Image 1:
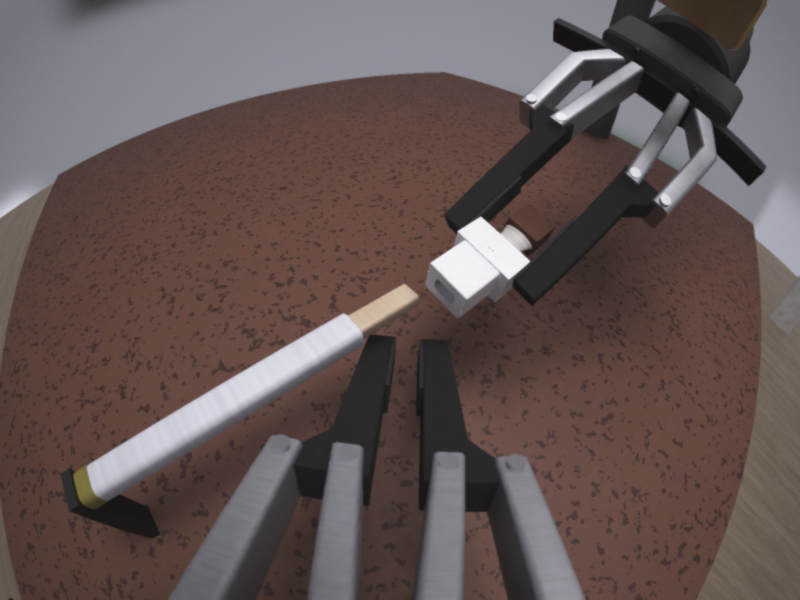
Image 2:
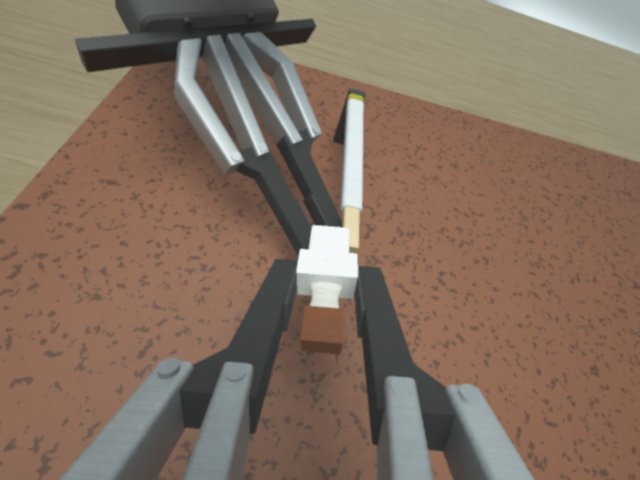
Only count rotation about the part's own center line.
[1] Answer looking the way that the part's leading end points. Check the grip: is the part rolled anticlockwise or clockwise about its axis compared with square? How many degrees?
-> 0°
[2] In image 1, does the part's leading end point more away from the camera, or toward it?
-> Toward
